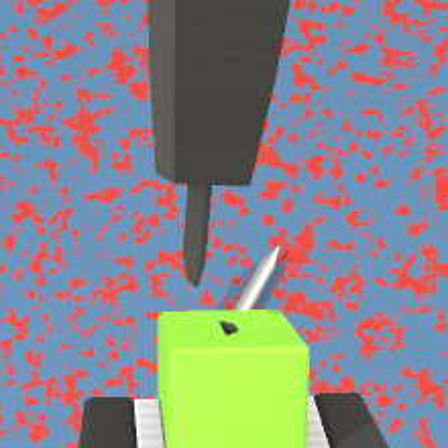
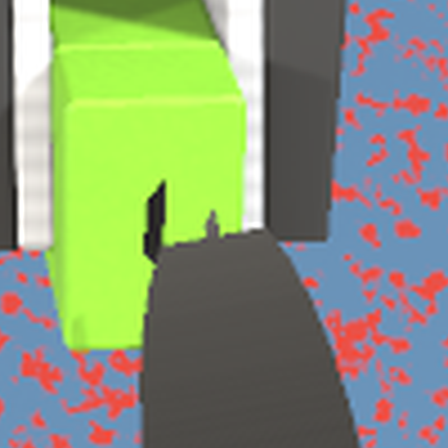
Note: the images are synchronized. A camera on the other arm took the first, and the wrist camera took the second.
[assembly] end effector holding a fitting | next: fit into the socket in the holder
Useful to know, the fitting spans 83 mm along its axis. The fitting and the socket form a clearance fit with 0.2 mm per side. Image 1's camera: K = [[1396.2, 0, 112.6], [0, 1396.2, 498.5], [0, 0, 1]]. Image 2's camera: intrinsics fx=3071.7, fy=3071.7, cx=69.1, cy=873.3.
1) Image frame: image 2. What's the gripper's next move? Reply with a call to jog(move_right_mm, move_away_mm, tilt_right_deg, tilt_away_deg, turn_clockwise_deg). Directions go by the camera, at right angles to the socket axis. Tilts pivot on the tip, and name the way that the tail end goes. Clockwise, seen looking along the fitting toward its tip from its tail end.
jog(-3.3, -0.1, 3, 3, 11)
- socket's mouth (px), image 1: [229, 327]
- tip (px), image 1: [193, 284]
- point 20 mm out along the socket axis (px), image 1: [232, 83]
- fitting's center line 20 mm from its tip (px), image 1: [213, 33]
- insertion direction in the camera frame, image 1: [0.01, 0.95, 0.31]
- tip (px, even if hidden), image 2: [212, 235]
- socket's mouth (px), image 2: [154, 228]
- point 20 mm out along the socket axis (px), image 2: [194, 357]
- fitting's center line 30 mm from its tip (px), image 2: [246, 431]
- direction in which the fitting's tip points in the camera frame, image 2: [-0.02, -0.53, 0.85]
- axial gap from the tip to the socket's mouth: 3.9 mm
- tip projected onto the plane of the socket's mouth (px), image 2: [204, 212]
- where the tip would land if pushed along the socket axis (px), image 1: [193, 330]
